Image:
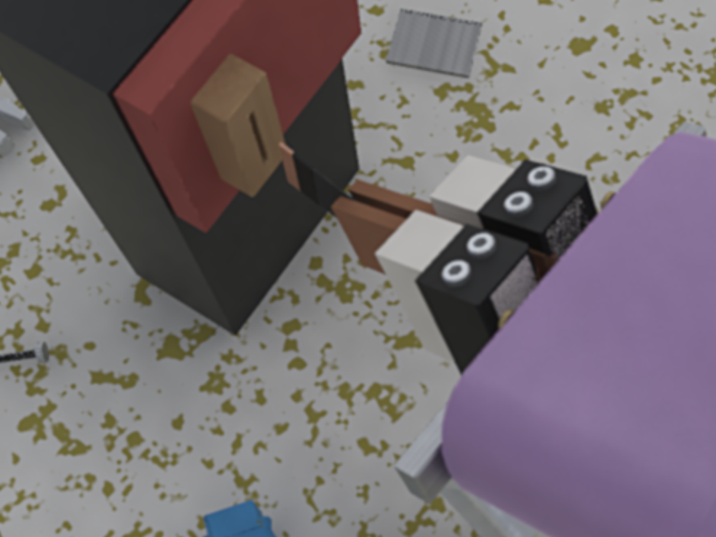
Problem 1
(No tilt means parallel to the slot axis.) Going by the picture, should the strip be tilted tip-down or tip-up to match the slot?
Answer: tip-down

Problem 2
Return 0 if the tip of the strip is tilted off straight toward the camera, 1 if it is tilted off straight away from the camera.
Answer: 0

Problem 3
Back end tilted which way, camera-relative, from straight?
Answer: Away from the camera.

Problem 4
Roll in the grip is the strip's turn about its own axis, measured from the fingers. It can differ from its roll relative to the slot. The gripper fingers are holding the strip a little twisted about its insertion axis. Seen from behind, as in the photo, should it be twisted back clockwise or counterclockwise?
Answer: Clockwise

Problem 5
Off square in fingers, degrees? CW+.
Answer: -7.9°

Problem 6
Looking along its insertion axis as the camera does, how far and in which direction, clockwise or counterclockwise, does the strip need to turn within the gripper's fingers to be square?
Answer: It needs to turn 7.9° clockwise in the fingers.

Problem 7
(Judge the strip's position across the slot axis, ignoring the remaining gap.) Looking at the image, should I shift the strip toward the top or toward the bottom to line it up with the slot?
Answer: Shift it toward the top of the image.

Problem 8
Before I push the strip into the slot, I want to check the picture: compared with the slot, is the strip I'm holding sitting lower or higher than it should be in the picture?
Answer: lower

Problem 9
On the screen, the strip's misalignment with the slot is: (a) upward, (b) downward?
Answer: (b) downward

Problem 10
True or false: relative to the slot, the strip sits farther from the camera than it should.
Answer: True

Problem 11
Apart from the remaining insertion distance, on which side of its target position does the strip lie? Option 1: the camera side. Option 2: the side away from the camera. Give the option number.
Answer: 2

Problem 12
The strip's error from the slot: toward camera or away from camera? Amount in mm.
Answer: Away from camera, 5 mm.
